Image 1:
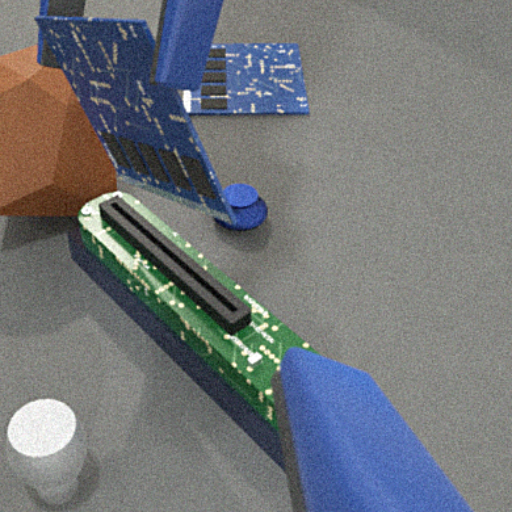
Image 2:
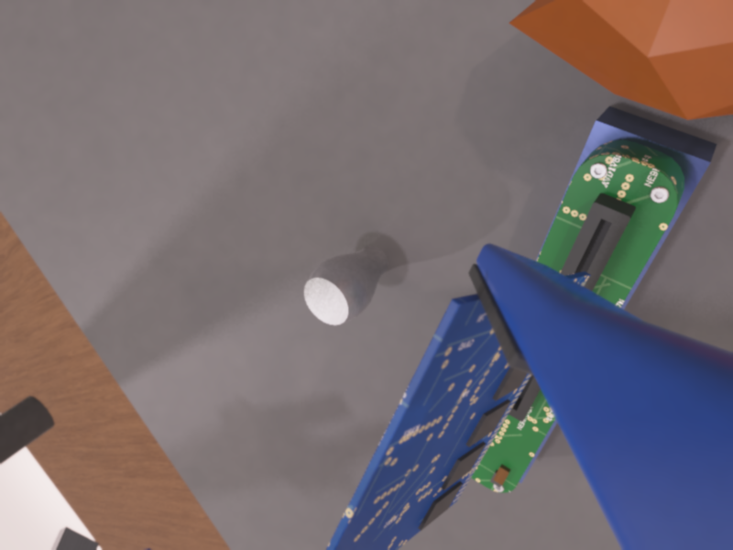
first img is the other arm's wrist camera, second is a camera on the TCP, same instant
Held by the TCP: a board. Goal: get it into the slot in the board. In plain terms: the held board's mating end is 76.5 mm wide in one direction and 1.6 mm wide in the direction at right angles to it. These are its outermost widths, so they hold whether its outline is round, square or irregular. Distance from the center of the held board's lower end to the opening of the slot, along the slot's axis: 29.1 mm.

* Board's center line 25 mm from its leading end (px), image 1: (143, 140)
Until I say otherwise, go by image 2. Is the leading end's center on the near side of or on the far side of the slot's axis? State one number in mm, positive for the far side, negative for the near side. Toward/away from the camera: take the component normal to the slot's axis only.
4
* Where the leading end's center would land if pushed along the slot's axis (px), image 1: (176, 258)
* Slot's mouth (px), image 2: (553, 327)
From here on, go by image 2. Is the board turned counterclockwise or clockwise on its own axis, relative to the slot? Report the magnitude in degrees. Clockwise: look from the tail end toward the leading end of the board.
1° clockwise
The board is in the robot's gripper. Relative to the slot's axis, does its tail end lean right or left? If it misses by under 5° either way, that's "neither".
Left
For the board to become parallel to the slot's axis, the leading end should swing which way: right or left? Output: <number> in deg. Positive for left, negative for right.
12
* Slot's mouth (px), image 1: (169, 253)
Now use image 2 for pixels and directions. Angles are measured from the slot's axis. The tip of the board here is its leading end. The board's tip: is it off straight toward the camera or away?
Away, by 21°.
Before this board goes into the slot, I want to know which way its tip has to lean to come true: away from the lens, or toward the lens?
Toward the lens
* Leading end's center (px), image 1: (173, 199)
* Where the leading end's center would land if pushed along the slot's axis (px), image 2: (549, 337)
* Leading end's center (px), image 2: (515, 395)
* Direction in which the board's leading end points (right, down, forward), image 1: [0.39, 0.76, 0.52]
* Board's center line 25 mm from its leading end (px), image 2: (474, 420)
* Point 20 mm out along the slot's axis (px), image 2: (530, 366)
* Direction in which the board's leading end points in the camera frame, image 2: [0.59, -0.06, 0.80]
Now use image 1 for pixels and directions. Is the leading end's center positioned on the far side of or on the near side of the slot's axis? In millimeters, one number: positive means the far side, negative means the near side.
-3
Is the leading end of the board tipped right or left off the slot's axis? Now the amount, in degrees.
21° right
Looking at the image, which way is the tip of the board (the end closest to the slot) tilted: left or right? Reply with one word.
right
